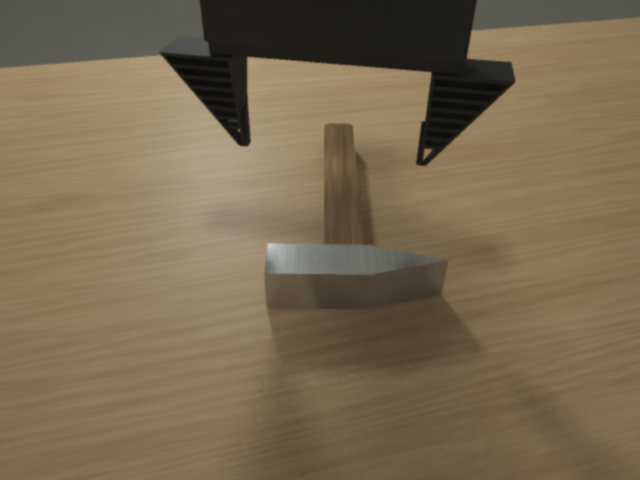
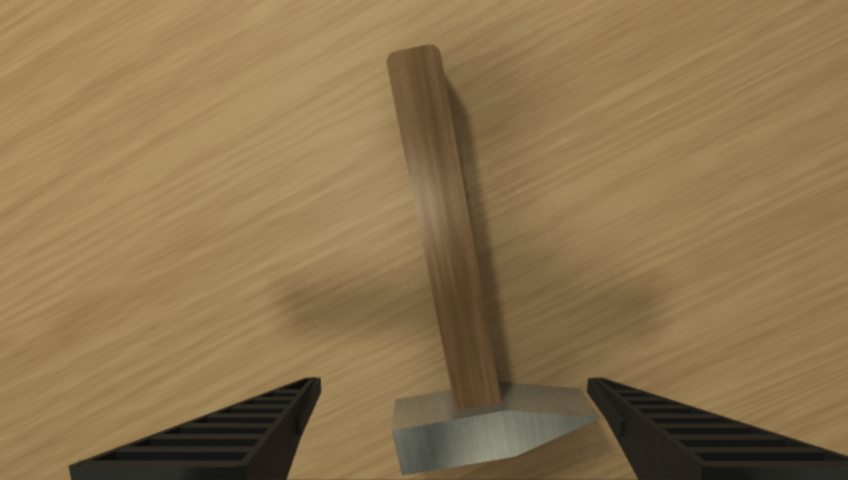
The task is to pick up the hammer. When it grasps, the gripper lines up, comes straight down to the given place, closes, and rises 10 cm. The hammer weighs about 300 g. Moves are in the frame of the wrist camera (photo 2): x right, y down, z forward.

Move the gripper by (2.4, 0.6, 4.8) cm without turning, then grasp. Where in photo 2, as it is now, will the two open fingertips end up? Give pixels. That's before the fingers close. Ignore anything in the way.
(402, 358) and (595, 358)

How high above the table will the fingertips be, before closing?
0.8 cm

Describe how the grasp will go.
It's held firmly, and lifts cleanly.

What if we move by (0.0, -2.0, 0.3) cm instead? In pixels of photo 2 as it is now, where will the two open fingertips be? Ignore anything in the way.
(323, 320) and (583, 321)

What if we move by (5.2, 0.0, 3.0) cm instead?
(470, 357) and (685, 357)

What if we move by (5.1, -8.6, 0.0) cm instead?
(478, 118) and (743, 119)

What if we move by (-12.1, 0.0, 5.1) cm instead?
(83, 343) and (273, 343)

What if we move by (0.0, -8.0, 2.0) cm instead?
(335, 151) and (565, 151)

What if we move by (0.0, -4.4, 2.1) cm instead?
(335, 247) and (563, 247)

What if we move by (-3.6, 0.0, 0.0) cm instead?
(209, 384) and (475, 384)
